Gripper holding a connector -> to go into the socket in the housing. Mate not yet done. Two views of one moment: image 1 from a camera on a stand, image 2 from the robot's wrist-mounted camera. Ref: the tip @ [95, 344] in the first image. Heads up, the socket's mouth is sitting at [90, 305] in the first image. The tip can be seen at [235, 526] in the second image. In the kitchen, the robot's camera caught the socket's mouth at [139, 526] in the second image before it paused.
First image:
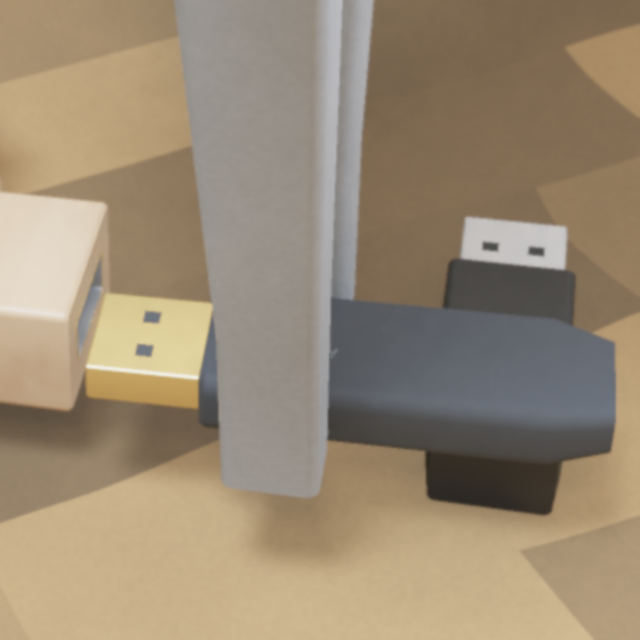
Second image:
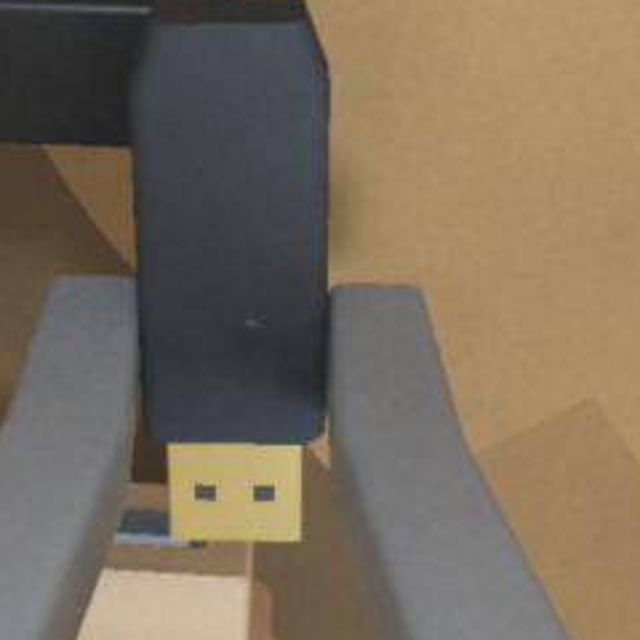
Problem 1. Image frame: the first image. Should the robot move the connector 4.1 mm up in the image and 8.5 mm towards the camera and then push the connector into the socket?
Not yet. That move goes the wrong way. Roll the connector 2 deg clockwise, as seen from its rear end. Shift the connector 4.1 mm up in the image and 8.5 mm away from the camera. Then push it straight in.

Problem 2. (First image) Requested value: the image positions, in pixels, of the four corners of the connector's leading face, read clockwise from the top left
[104, 291], [105, 323], [86, 398], [84, 366]

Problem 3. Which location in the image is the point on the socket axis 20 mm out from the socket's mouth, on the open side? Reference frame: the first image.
[271, 326]

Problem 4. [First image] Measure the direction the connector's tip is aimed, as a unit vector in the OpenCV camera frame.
[-0.97, -0.08, 0.23]

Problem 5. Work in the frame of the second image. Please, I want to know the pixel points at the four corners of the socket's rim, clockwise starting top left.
[75, 505], [208, 513], [204, 548], [69, 539]

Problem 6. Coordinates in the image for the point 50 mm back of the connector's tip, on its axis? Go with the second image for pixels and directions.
[228, 38]

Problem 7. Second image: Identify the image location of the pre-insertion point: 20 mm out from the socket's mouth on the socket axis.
[138, 351]

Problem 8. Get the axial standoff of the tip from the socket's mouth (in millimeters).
2.6 mm

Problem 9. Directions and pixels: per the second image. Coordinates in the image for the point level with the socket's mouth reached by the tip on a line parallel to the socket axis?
[235, 548]

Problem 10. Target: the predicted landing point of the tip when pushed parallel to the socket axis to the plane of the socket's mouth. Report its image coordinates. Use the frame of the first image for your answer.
[71, 341]

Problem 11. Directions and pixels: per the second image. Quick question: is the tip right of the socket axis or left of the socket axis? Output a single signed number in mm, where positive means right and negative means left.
+9.0

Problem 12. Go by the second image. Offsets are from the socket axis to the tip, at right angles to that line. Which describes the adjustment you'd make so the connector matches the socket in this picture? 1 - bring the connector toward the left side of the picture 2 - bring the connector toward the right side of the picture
1

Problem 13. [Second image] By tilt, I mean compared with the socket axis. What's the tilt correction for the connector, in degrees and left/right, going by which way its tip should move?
2° left
